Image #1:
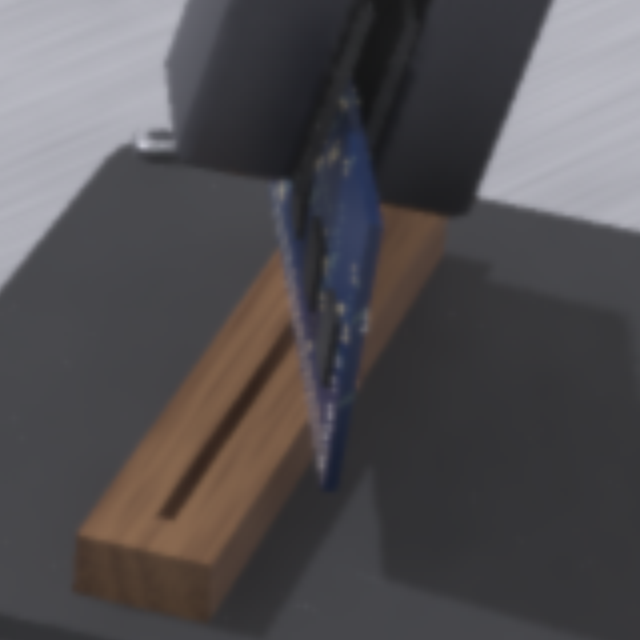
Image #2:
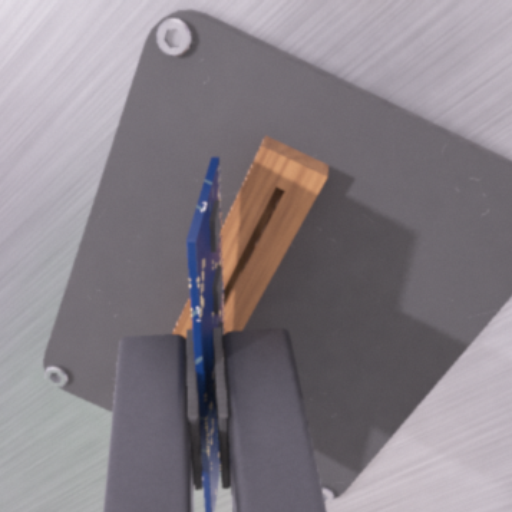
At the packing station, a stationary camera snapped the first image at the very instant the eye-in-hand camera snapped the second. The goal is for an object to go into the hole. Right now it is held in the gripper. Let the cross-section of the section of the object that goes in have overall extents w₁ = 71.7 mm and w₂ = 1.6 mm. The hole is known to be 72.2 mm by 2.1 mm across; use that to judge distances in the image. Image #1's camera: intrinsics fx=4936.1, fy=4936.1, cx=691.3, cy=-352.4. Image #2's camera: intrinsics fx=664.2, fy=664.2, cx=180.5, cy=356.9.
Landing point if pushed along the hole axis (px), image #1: (293, 330)
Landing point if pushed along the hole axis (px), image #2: (223, 299)

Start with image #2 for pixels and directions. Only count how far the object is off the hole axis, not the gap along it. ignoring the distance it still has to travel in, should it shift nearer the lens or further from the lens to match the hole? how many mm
further from the lens, 6.1 mm
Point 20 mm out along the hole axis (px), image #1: (288, 195)

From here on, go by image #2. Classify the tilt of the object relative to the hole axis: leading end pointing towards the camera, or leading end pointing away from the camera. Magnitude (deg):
2.9 degrees towards

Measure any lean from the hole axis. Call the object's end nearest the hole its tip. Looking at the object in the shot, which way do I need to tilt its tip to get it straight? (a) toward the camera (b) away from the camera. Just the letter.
b
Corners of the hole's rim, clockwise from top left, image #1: (362, 213), (379, 217), (177, 516), (158, 512)

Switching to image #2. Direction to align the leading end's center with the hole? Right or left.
Left
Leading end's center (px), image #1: (295, 300)
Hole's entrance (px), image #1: (275, 356)

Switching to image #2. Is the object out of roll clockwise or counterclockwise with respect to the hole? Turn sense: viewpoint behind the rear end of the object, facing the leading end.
Counterclockwise

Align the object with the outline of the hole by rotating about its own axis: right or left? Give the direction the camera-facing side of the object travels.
Right
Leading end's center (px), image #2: (220, 308)
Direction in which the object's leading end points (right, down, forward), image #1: [-0.17, 0.89, 0.42]
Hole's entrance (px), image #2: (213, 319)

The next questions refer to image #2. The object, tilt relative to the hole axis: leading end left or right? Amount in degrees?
4.5 degrees left

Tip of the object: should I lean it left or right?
Right.
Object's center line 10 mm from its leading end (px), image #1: (308, 224)
